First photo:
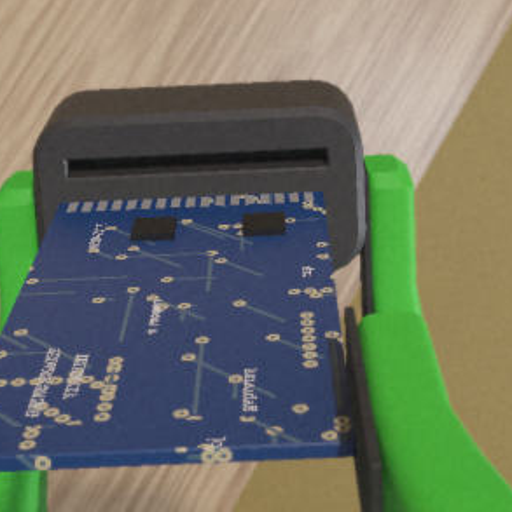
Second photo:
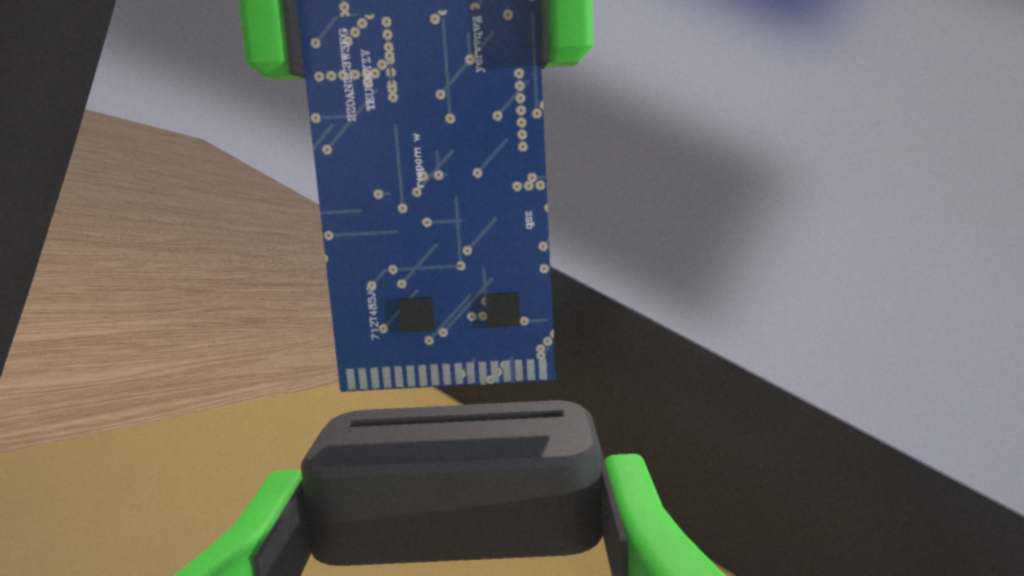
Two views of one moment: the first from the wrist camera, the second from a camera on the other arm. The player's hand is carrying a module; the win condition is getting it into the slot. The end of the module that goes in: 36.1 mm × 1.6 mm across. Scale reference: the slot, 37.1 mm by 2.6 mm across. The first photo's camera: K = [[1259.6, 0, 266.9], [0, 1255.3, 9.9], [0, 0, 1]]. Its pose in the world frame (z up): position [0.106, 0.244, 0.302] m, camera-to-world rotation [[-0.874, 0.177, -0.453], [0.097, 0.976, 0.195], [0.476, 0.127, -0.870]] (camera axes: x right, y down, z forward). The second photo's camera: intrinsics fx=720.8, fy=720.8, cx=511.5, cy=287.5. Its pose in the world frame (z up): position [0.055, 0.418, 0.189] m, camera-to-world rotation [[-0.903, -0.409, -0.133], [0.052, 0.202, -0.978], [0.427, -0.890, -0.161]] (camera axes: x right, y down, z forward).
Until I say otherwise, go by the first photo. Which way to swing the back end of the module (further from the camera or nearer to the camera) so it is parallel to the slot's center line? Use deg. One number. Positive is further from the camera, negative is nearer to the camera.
0

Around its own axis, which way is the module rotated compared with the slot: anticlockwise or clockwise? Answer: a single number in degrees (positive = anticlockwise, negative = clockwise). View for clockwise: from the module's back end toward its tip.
0

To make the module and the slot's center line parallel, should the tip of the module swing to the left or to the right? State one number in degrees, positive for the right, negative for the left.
0

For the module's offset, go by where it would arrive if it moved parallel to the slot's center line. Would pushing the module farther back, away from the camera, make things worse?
Yes
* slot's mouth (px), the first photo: (197, 164)
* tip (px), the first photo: (191, 202)
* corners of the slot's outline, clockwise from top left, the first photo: (66, 161), (327, 149), (327, 166), (67, 178)
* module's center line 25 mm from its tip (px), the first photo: (179, 276)
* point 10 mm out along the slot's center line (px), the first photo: (193, 187)
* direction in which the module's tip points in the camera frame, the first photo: [0.00, -0.20, 0.98]
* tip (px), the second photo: (448, 385)
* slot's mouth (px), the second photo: (455, 418)
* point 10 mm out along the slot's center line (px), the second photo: (451, 363)
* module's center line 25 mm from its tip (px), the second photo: (436, 237)
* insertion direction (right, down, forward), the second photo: [0.05, 0.98, 0.21]
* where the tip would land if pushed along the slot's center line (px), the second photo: (451, 425)
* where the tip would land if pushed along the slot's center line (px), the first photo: (194, 184)
